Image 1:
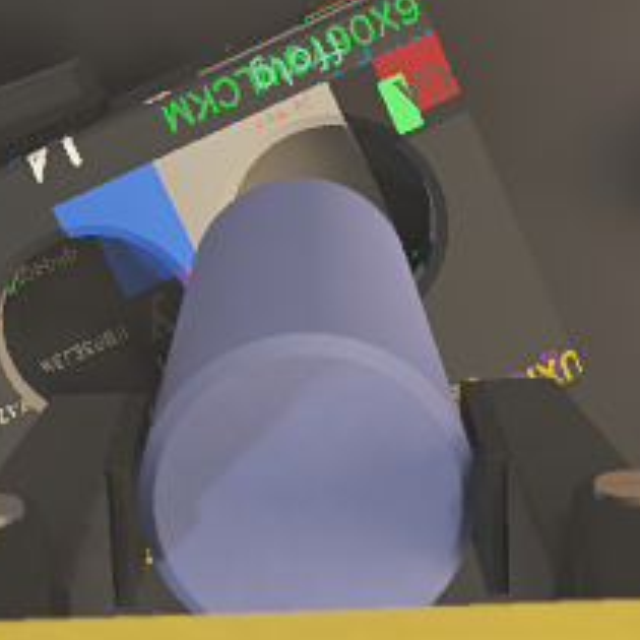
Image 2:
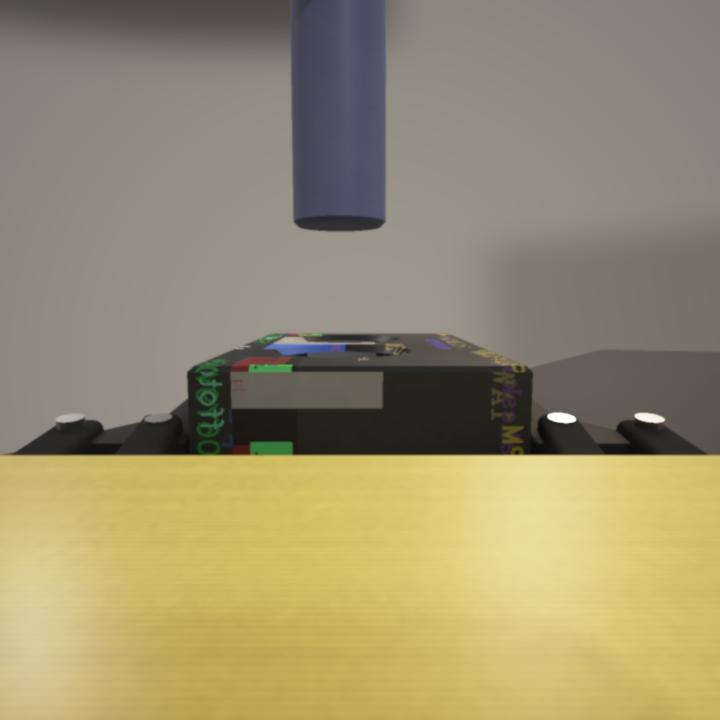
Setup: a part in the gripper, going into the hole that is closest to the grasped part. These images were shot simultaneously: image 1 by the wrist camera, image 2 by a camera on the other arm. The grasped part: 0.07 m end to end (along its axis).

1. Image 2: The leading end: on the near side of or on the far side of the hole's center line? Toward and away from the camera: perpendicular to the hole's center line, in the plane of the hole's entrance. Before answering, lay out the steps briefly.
Leading end at (339, 226), hole at (346, 338)
Gap along the axis ≈ 29.0 mm
Pushed straight in, it lands at (340, 339)
Its miss has a component of 1.2 px to the near side
Scale that way ≈ 0.28 px/mm
Offset = 1.2 / 0.28 = 4.3 mm
=> near side
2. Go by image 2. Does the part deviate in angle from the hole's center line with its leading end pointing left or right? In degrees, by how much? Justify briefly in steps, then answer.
Leading end at (339, 226)
50 mm back along its center line: (338, 19)
If it were straight, that would be at (338, 19)
The difference has a component of 0.4 px left
At about 4.06 px/mm, that's 0.4 / 4.06 = 0.1 mm
Its tail end leans asin(0.1 / 50) = 0° that way
=> 0 deg
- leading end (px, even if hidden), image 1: (299, 283)
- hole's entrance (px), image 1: (332, 229)
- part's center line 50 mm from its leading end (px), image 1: (304, 417)
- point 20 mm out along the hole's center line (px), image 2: (346, 263)
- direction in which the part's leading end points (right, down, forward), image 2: [0.00, 0.99, 0.11]
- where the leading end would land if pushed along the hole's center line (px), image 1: (297, 232)
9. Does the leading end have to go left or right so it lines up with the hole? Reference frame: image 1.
right
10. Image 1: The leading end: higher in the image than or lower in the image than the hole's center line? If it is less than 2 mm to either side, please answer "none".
none
